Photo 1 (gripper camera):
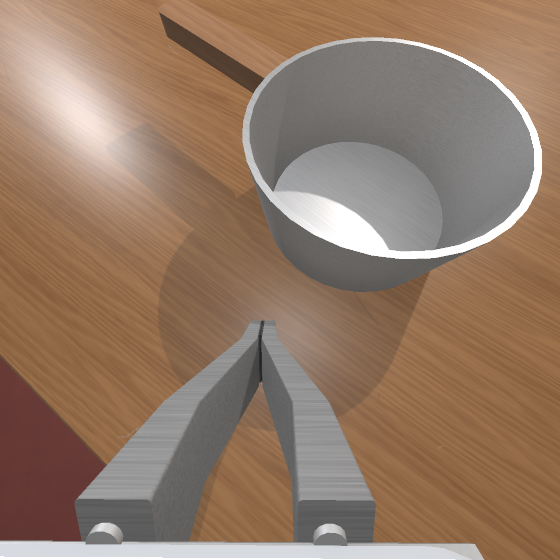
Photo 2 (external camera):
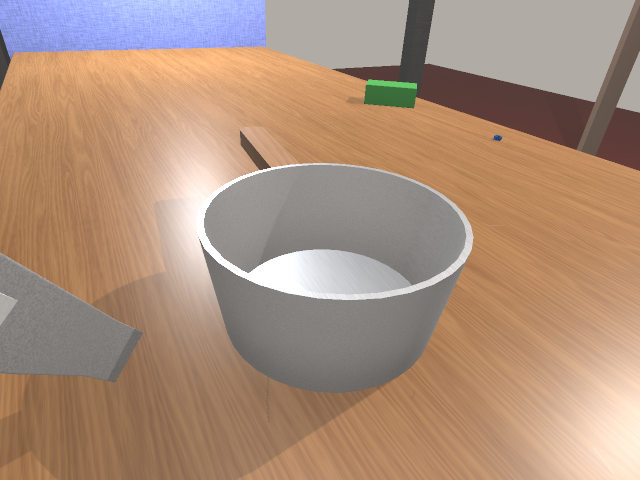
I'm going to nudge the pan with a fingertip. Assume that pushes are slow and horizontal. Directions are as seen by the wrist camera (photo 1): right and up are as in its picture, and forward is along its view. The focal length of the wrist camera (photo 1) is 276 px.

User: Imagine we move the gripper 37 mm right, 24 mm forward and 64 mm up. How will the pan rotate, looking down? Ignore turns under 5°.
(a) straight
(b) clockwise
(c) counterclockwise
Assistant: a

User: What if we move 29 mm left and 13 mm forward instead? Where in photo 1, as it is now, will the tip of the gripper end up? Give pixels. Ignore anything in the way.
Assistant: [213, 337]
